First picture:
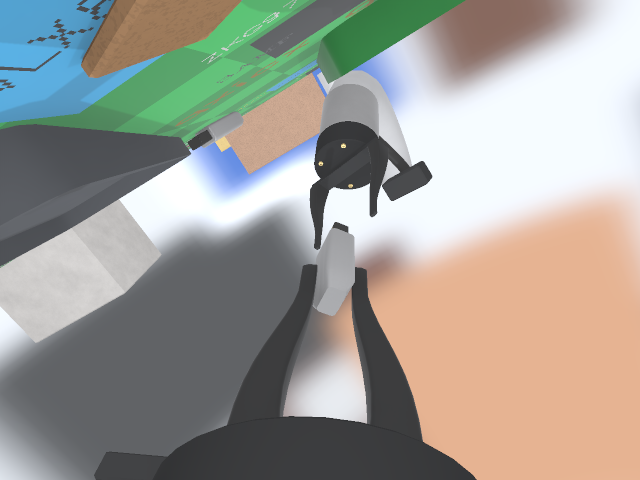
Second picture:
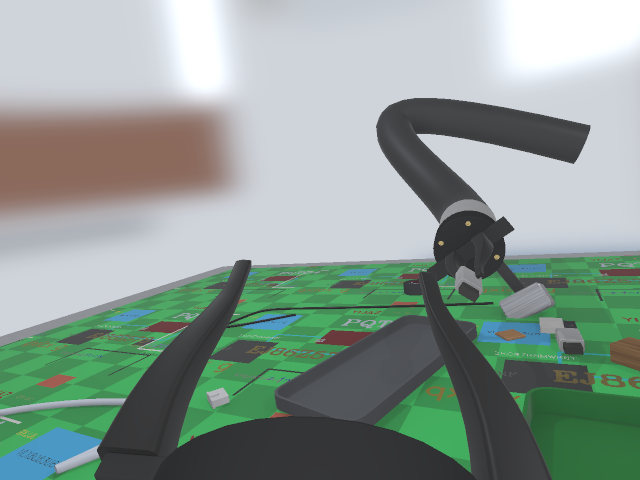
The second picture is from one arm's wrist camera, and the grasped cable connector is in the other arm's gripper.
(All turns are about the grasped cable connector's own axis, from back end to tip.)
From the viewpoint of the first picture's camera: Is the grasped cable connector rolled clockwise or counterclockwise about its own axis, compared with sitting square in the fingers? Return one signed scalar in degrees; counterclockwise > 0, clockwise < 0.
-20
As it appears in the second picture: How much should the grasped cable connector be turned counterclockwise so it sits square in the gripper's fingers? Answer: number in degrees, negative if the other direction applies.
-20
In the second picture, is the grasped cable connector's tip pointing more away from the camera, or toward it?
Toward
